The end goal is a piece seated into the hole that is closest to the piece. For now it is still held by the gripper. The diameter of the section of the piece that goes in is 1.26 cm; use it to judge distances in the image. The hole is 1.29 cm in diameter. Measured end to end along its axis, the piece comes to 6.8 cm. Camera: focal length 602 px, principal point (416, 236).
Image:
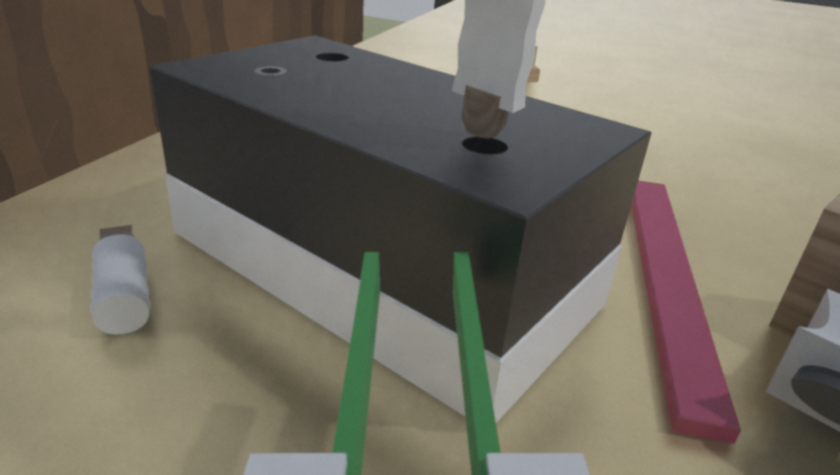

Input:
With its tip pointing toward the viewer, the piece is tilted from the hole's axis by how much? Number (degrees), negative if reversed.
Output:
-1

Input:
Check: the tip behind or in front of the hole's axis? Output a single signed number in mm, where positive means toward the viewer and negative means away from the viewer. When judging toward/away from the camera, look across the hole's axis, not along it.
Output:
-2

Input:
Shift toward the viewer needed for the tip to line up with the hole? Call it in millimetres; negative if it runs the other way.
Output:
2
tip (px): (482, 131)
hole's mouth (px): (484, 145)
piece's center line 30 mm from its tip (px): (500, 19)
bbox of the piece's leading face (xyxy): [465, 124, 498, 137]
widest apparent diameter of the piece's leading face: 33 px
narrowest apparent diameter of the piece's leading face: 12 px
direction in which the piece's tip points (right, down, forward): [-0.09, 0.84, 0.54]
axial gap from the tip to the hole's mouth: 3 mm
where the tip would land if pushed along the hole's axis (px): (480, 141)
